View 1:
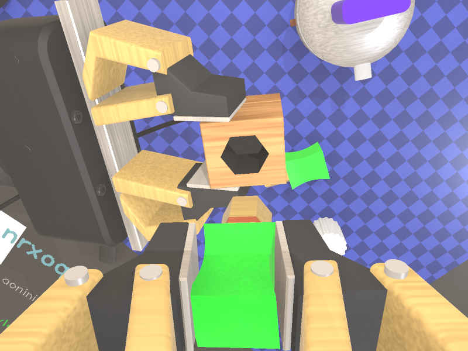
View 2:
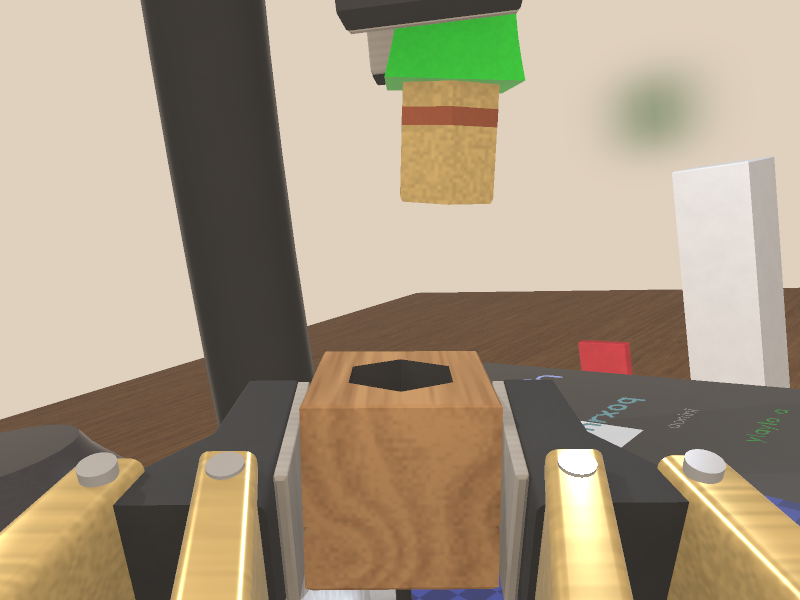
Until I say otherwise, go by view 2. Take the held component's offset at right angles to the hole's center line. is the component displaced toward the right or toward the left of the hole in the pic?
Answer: toward the right
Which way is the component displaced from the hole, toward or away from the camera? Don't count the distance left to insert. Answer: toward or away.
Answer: away
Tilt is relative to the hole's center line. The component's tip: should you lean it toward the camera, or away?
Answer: toward
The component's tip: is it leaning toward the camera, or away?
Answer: away
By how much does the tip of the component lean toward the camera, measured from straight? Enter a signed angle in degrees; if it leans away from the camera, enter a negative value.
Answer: -3°
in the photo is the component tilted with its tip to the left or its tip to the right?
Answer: left
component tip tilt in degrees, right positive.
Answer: -2
